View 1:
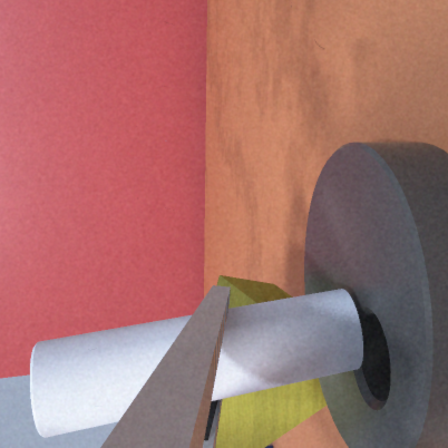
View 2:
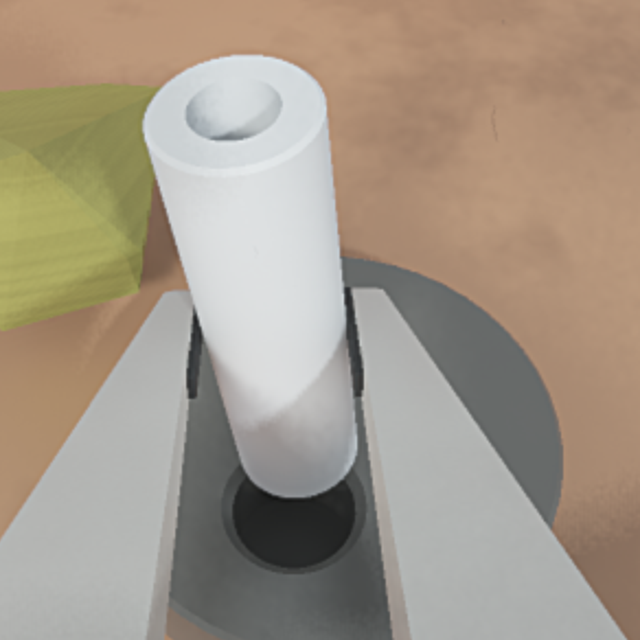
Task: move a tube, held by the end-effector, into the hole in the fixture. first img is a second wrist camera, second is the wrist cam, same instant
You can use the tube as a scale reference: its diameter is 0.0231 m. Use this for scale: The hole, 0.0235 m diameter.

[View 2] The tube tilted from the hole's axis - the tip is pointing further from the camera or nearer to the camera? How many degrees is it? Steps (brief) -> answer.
Tip at (298, 444)
50 mm back along its center line: (266, 277)
If it were straight, that would be at (297, 275)
The difference has a component of 1.3 px nearer to the camera
At about 4.95 px/mm, that's 1.3 / 4.95 = 0.3 mm
Its rear end leans asin(0.3 / 50) = 0° that way
Answer: 0 degrees

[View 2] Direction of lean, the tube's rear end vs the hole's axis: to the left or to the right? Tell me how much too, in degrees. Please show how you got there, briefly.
Tip at (298, 444)
50 mm back along its center line: (266, 277)
If it were straight, that would be at (297, 275)
The difference has a component of 31.7 px to the left
At about 6.55 px/mm, that's 31.7 / 6.55 = 4.8 mm
Its rear end leans asin(4.8 / 50) = 6° that way, so its tip points to the right
Answer: Left, 6 degrees

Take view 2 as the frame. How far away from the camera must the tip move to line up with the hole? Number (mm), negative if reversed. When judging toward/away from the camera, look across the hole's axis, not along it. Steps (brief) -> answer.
View 2: tip at (298, 444), hole at (293, 504)
View 1: tip at (348, 328), hole at (369, 357)
Let g be the gap along the axis, d the offset away from view 2's camera, and s the offset to the right in view 2
s ≈ 0.9 mm
In view 2 it looks 11.6 mm out along the axis: 0.45 g + 0.89 d = 11.6
In view 1 it looks 4.8 mm out along the axis: 0.93 g + 0.28 d - 0.25 s = 4.8
Solving: g = 1.7 mm, d = 12.2 mm
Answer: -12.2
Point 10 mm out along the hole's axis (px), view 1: (334, 361)
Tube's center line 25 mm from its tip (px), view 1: (264, 345)
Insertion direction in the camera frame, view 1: [0.94, -0.02, 0.33]
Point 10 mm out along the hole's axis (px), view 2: (293, 479)
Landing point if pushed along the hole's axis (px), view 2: (298, 448)
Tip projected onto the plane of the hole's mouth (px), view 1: (353, 327)

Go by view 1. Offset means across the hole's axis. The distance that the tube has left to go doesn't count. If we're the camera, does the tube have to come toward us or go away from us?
toward us

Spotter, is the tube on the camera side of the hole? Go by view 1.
No
